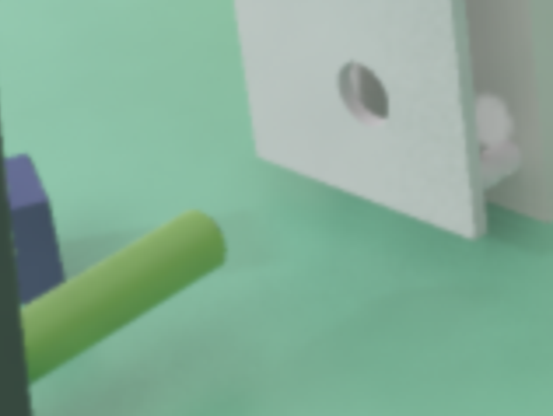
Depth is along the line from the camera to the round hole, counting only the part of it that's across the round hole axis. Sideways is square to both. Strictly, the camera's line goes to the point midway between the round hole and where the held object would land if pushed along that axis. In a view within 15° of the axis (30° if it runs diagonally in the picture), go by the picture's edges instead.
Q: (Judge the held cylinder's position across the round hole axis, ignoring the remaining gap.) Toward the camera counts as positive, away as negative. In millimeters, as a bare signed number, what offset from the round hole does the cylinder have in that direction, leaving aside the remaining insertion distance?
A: -4

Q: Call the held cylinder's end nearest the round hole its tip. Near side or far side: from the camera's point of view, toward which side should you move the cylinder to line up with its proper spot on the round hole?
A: Near side

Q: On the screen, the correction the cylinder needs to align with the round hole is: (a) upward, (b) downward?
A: (a) upward

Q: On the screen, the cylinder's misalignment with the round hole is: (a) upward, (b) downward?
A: (b) downward

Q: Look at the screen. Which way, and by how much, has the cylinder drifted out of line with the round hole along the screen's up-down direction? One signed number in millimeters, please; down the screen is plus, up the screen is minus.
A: +6 mm
